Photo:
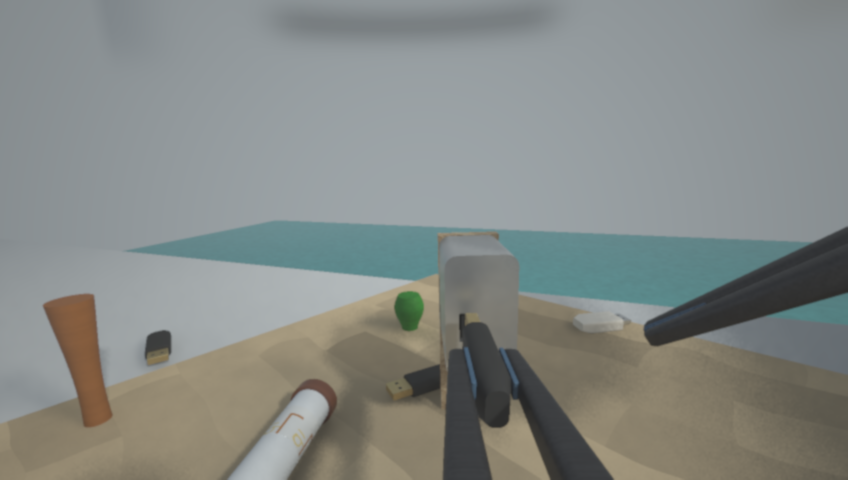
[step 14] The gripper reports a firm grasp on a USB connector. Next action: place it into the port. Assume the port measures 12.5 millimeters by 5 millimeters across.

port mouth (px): (465, 327)
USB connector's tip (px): (470, 327)
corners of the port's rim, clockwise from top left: (459, 313), (471, 313), (471, 341), (459, 342)
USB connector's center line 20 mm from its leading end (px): (479, 353)
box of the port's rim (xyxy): [459, 313, 471, 342]
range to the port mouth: 15.5 cm
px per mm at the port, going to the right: 2.5
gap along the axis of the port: 8 mm
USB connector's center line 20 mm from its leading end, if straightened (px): (478, 353)
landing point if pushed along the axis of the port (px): (468, 319)
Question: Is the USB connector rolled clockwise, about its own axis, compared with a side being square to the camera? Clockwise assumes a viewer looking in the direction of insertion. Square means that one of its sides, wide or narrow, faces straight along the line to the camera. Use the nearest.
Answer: yes
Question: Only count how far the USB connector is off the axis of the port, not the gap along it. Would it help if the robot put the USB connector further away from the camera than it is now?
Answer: Yes
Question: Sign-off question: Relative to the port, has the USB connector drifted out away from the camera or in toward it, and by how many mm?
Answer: In toward the camera, 3 mm
